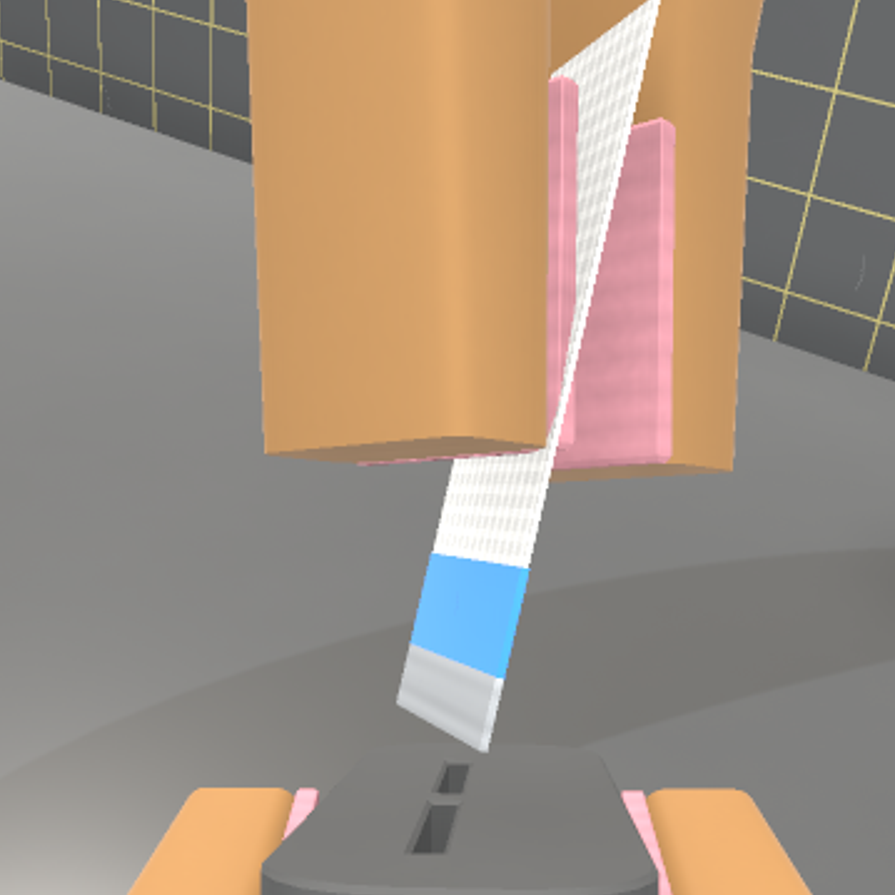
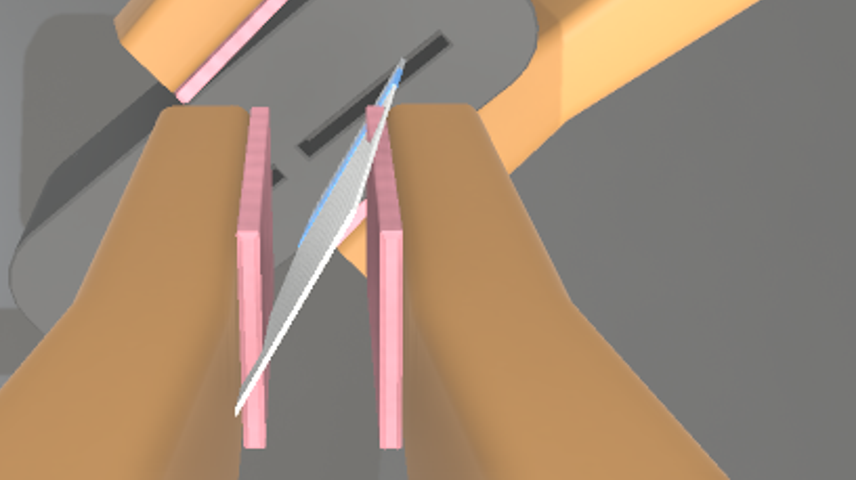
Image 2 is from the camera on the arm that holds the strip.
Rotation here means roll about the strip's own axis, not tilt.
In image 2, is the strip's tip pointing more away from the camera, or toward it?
Away
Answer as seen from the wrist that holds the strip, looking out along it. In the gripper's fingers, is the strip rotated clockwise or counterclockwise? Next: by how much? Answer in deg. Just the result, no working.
Clockwise, 30°
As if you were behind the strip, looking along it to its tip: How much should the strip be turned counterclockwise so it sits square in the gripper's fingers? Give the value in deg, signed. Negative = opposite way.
30
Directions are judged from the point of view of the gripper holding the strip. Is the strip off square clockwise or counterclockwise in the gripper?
Clockwise
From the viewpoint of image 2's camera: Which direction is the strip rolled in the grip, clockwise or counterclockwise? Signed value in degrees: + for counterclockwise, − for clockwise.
-30
